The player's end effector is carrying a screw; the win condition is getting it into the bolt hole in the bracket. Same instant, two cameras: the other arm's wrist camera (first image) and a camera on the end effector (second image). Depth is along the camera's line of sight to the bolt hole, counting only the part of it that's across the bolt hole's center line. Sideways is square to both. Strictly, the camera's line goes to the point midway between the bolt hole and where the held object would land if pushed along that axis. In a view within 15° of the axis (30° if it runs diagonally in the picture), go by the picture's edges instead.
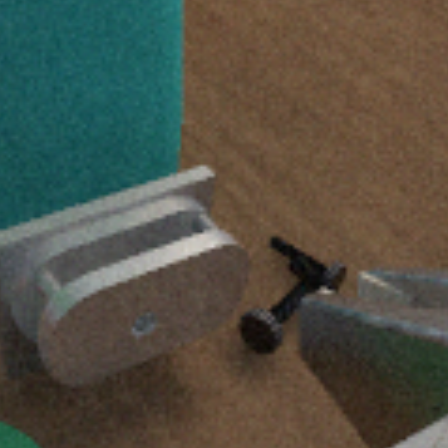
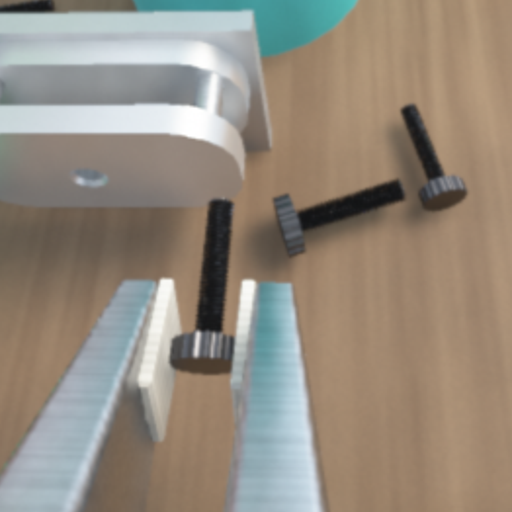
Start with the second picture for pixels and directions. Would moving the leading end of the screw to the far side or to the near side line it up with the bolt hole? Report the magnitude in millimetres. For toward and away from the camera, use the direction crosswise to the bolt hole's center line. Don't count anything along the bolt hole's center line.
24.2 mm to the far side

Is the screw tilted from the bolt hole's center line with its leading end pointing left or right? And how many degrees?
0°

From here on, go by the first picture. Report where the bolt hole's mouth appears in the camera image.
[145, 324]

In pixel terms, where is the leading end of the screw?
[293, 262]

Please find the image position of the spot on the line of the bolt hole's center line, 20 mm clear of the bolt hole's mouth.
[196, 386]

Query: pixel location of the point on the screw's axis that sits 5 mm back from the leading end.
[308, 276]

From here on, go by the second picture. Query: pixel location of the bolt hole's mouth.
[88, 177]

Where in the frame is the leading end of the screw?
[221, 203]

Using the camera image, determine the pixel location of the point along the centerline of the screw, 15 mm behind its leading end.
[211, 305]

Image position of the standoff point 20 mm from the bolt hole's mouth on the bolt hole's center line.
[63, 288]

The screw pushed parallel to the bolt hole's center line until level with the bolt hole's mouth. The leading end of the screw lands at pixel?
[228, 127]

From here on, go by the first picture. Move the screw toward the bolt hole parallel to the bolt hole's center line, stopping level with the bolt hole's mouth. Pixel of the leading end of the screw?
[257, 226]
